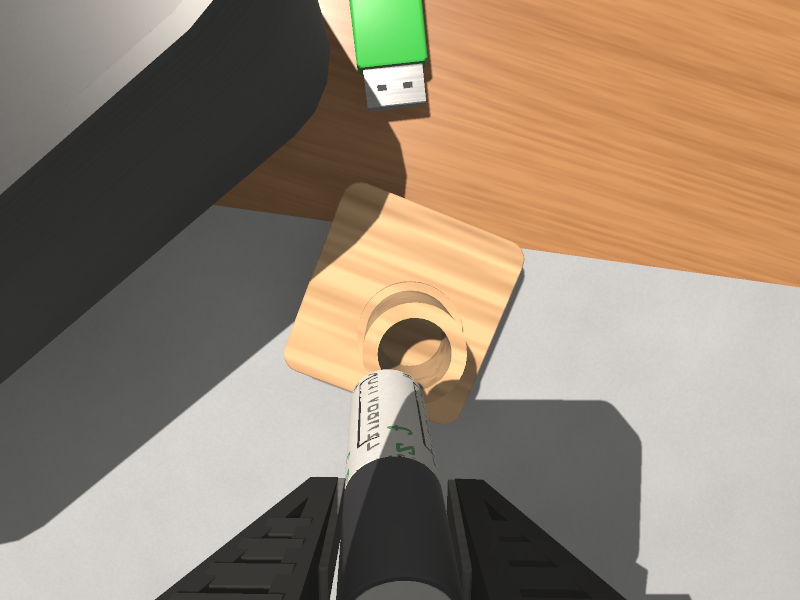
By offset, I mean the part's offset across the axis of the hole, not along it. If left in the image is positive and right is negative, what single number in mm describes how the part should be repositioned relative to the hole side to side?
-6 mm
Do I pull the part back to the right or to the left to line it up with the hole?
right
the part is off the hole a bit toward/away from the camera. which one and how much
away, 8 mm
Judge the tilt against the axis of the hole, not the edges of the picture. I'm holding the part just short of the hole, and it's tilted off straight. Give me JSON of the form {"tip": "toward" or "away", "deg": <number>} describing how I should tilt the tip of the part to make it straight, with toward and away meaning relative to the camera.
{"tip": "away", "deg": 10}
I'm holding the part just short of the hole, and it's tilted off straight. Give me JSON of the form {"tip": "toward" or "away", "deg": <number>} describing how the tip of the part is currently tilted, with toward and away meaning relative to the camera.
{"tip": "toward", "deg": 10}
